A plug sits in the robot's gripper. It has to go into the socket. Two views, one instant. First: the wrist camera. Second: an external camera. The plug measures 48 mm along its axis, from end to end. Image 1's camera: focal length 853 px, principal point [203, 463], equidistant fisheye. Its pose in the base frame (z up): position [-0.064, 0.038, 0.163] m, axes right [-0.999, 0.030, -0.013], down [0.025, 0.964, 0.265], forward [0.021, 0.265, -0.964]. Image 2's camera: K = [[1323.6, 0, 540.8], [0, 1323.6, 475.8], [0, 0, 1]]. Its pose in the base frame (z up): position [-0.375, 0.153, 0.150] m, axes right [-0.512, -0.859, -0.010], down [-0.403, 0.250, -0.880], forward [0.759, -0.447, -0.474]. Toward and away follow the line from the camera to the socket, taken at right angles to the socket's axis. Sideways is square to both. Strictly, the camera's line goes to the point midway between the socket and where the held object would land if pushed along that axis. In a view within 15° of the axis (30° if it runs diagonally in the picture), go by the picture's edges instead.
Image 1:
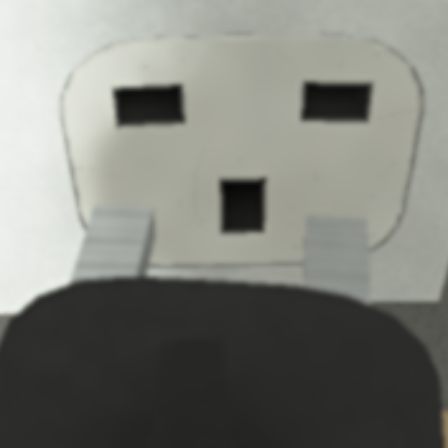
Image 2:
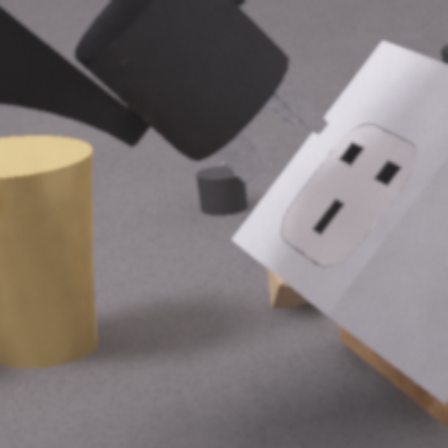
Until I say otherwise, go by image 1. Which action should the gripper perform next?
Swing the plug's back end 7° right and 4° to the far side, pivoting on its tip. Shift the plug 2 mm right and 2 mm to the near side. Then slide it straight in.
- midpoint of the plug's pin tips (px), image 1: [230, 287]
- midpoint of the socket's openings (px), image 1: [243, 163]
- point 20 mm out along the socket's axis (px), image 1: [250, 278]
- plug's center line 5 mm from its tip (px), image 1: [226, 318]
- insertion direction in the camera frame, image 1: [-0.01, -0.86, 0.50]
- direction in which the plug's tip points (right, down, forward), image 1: [0.11, -0.82, 0.56]
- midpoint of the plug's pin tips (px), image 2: [281, 152]
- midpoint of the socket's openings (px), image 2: [346, 193]
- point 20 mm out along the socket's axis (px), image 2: [288, 143]
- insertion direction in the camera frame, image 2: [0.61, 0.46, 0.65]
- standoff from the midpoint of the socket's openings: 19 mm
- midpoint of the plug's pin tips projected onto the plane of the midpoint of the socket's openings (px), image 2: [337, 198]
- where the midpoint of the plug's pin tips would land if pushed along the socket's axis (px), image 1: [225, 177]
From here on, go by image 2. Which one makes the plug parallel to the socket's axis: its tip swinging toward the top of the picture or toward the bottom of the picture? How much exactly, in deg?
4° up
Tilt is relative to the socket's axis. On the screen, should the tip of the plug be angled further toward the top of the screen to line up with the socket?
Yes
